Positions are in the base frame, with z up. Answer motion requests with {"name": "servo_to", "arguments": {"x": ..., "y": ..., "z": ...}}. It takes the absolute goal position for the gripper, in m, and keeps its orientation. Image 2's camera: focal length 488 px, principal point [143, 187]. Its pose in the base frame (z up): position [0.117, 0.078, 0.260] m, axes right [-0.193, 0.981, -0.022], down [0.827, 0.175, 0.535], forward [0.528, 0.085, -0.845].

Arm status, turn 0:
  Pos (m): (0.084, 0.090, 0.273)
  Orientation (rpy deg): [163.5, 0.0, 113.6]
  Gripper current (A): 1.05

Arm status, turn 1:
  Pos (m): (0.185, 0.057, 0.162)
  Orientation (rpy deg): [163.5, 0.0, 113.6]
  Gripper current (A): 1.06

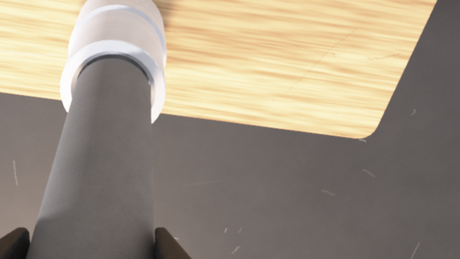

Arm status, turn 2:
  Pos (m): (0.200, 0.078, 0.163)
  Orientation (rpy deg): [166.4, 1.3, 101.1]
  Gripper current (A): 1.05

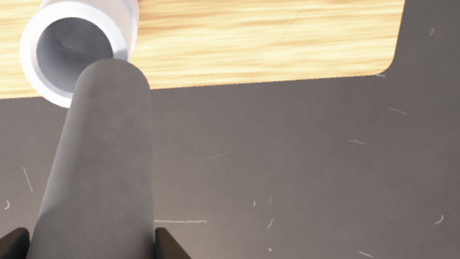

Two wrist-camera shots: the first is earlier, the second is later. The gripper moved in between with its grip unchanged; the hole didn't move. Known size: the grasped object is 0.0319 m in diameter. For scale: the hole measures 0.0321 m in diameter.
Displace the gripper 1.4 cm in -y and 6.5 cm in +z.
{"name": "servo_to", "arguments": {"x": 0.200, "y": 0.064, "z": 0.228}}
